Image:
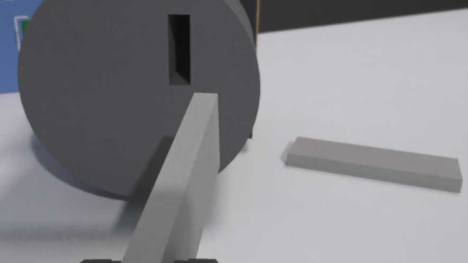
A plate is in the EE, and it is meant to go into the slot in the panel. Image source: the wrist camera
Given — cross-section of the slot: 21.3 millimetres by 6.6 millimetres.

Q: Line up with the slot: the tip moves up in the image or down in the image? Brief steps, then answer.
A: Tip at (207, 129), slot at (179, 50)
Gap along the axis ≈ 29.9 mm
Pushed straight in, it lands at (213, 94)
Its miss has a component of 43.8 px down in the image
Scale that way ≈ 3.23 px/mm
Offset = 43.8 / 3.23 = 13.6 mm
Final answer: up
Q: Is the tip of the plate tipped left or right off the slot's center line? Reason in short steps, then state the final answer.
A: Tip at (207, 129)
30 mm back along its center line: (182, 206)
If it were straight, that would be at (198, 185)
The difference has a component of 17.3 px left
At about 5.17 px/mm, that's 17.3 / 5.17 = 3.3 mm
Its rear end leans asin(3.3 / 30) = 6° that way, so its tip points right
Final answer: right
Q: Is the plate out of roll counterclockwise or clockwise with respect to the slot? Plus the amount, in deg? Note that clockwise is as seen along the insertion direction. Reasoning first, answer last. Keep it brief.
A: Across its tip, its midline runs from (196, 129) to (218, 130)
Matched to the slot, that would run from (196, 128) to (218, 130)
So it's rolled about 1° counterclockwise
Final answer: counterclockwise, 1°
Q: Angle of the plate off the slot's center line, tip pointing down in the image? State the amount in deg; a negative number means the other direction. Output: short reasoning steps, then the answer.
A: Tip at (207, 129)
30 mm back along its center line: (182, 206)
If it were straight, that would be at (198, 185)
The difference has a component of 22.9 px down in the image
At about 4.6 px/mm, that's 22.9 / 4.6 = 5.0 mm
Its rear end leans asin(5.0 / 30) = 10° that way, so its tip points up in the image
Final answer: -10
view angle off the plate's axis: 32°
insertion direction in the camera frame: [0.04, -0.34, 0.94]
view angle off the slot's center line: 13°
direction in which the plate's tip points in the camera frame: [0.15, -0.49, 0.86]
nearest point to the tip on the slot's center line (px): (165, 76)
